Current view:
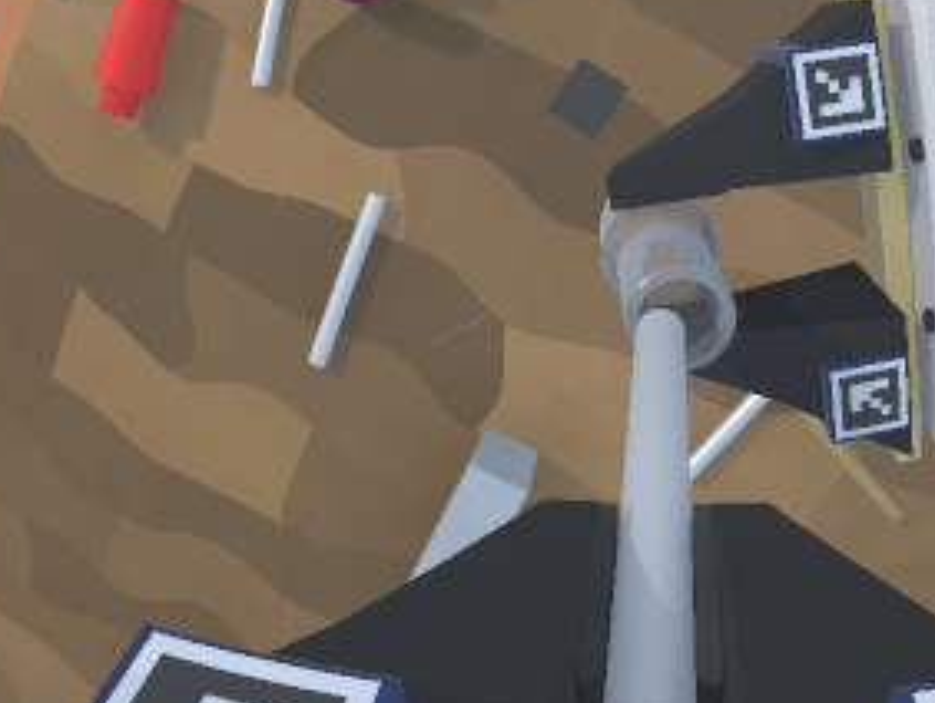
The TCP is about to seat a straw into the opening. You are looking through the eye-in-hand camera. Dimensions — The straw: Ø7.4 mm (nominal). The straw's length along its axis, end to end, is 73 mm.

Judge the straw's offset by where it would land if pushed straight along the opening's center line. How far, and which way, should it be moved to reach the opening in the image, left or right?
4 mm right
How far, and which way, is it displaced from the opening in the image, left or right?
4 mm left
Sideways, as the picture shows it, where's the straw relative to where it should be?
Too far left
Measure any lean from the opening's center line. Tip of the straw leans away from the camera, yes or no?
No
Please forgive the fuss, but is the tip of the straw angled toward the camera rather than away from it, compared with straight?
Yes
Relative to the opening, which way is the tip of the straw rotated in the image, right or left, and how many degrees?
Right, 6 degrees
